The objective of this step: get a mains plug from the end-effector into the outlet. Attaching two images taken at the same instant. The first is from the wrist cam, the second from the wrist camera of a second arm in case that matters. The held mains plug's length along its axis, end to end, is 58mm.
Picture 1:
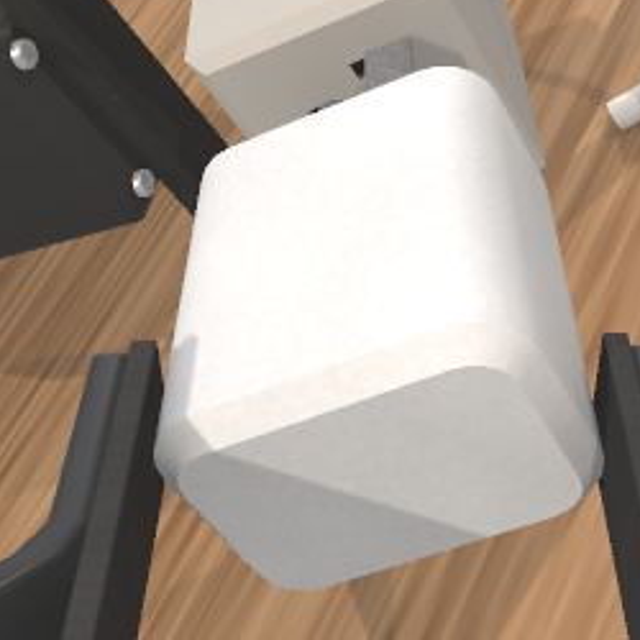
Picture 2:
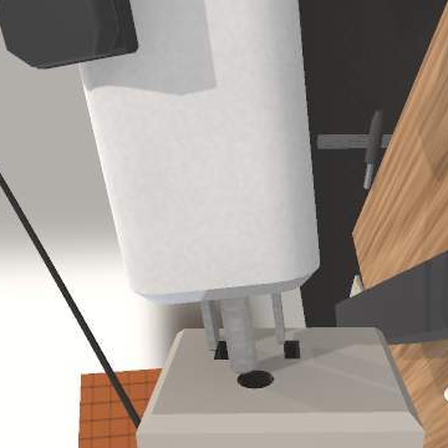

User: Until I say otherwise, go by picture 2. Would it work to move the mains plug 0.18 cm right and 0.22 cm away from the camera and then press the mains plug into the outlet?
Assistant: No. That move goes the wrong way. Tilt the mains plug's back end 5.8° right, pivoting on its leading end. Move the mains plug 0.18 cm right and 0.22 cm toward the camera. Then push it straight in.
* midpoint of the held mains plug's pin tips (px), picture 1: [374, 95]
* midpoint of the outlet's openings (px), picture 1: [366, 106]
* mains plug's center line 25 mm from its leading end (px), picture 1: [377, 227]
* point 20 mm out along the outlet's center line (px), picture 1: [374, 218]
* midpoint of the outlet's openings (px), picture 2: [256, 362]
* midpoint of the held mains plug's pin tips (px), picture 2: [246, 353]
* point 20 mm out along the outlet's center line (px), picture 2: [253, 253]
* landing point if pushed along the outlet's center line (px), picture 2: [246, 357]
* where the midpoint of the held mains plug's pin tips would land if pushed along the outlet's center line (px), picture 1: [374, 91]
